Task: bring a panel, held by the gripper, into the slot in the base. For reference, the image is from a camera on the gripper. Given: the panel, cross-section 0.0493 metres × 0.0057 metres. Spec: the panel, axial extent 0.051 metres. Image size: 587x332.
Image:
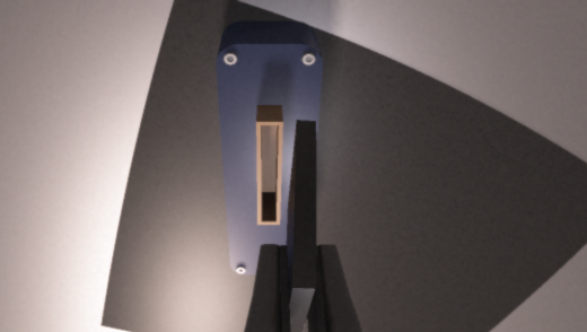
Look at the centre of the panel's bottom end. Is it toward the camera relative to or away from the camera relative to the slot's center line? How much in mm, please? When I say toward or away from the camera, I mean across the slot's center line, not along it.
Toward, 25.0 mm

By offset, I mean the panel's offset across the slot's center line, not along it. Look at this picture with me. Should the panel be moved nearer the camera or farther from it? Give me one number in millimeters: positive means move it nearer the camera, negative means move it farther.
-25.0 mm

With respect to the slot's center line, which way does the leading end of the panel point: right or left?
Right

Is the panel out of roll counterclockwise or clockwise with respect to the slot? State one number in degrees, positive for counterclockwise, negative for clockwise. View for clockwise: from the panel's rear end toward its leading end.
-1

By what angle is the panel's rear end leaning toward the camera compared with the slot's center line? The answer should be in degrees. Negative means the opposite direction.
-17
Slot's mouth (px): [269, 177]
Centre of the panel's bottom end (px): [300, 168]
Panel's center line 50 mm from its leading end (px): [296, 314]
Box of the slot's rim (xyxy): [260, 125, 278, 222]
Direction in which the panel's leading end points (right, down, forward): [0.05, -0.92, 0.39]
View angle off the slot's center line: 39°
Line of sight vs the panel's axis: 55°
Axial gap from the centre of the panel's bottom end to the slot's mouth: 27.3 mm
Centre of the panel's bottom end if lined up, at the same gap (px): [269, 224]
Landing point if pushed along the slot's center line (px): [296, 124]
